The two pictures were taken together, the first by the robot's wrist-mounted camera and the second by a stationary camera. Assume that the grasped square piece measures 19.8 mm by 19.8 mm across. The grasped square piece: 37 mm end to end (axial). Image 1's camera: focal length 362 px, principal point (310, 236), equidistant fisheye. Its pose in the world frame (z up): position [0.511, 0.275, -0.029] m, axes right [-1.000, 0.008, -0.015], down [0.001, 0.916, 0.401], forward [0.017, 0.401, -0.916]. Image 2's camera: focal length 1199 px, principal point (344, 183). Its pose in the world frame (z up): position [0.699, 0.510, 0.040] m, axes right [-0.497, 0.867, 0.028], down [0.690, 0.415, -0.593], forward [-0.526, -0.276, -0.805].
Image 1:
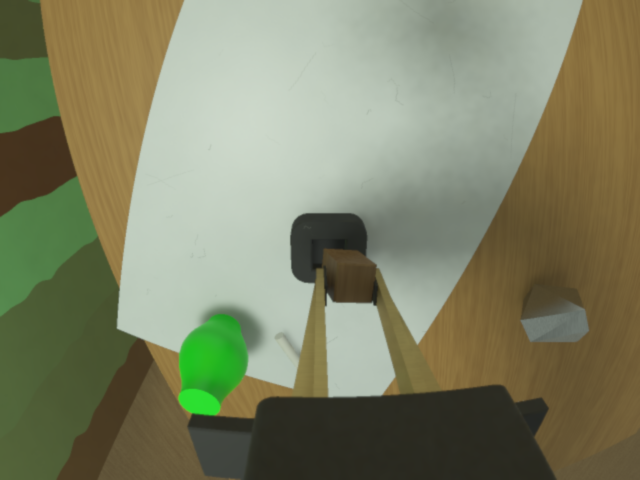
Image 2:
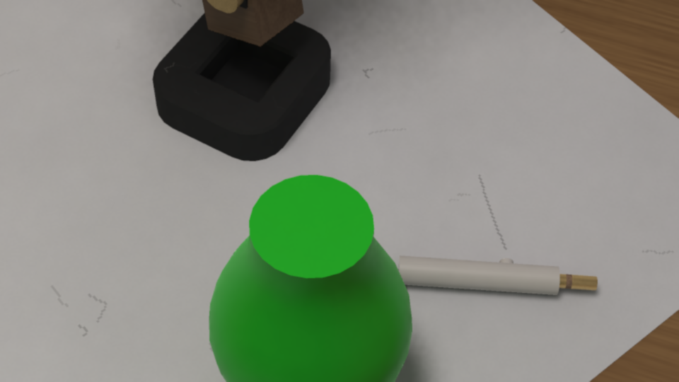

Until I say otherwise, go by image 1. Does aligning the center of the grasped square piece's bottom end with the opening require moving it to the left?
Yes
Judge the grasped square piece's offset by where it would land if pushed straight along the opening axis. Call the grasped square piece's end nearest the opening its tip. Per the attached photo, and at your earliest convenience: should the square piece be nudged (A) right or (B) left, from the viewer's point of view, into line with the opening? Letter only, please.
B
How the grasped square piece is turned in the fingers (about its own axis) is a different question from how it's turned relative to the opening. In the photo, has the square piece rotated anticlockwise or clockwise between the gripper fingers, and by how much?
It has rotated 5° clockwise between the fingers.
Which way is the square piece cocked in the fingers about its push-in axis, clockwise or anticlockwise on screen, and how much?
clockwise, 5°
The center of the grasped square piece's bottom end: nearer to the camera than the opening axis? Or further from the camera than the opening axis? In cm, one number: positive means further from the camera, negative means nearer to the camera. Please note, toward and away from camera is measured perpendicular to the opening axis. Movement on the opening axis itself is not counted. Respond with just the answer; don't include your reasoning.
0.11
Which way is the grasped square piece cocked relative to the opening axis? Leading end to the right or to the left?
Left
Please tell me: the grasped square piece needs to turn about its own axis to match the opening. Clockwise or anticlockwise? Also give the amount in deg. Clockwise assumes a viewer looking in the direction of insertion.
Anticlockwise, 6 degrees
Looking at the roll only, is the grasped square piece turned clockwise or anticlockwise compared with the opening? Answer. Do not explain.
Clockwise
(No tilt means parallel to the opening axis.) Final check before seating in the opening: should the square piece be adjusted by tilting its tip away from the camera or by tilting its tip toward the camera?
It should be adjusted by tilting its tip 14° toward the camera.
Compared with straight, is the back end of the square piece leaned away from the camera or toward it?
Toward the camera
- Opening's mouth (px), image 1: (328, 255)
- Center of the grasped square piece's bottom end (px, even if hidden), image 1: (338, 266)
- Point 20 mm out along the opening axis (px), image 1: (330, 271)
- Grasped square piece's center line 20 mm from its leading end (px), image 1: (347, 275)
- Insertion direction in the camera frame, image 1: [0.01, -0.40, 0.92]
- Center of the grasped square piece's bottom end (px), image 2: (256, 23)
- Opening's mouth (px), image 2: (246, 63)
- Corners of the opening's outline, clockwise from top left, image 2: (236, 29), (293, 55), (257, 99), (199, 72)
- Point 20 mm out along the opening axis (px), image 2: (244, 15)
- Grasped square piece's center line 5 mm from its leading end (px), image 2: (253, 8)
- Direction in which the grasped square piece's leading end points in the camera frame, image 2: [0.11, 0.78, 0.62]
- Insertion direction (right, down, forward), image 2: [-0.03, 0.59, 0.80]
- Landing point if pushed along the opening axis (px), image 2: (257, 53)
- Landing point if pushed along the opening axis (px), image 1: (337, 256)
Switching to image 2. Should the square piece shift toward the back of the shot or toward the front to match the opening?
Toward the front
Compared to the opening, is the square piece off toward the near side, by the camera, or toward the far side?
Toward the far side, 4.0 mm.
